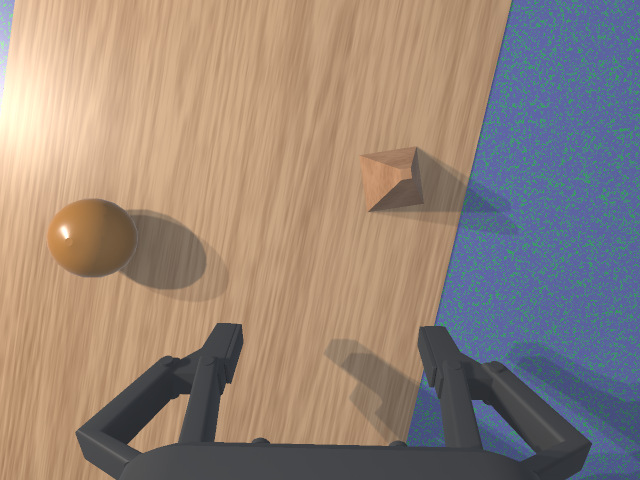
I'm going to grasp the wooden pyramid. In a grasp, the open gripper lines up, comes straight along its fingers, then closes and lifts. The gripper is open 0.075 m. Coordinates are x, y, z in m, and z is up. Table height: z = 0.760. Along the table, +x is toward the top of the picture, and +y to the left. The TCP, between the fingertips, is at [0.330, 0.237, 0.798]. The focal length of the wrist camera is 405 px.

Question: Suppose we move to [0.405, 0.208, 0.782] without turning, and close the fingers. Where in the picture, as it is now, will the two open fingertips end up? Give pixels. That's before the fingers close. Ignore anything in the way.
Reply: [312, 161] and [480, 161]

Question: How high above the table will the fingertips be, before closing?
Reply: 0.022 m

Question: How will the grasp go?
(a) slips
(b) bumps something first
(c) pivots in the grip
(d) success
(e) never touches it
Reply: d

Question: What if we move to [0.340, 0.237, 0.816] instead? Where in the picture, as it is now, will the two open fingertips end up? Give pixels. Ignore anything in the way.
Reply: [232, 322] and [428, 325]

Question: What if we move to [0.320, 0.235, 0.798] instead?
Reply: [249, 355] and [423, 358]

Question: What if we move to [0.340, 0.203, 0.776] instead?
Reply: [322, 298] and [480, 300]

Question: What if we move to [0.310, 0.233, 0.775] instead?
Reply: [261, 358] and [414, 360]

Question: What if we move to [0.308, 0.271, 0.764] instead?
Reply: [193, 352] and [337, 355]

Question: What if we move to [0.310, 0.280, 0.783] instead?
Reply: [160, 363] and [318, 366]

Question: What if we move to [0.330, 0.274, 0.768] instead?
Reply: [183, 313] and [330, 315]

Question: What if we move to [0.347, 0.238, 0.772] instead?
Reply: [252, 282] and [405, 284]
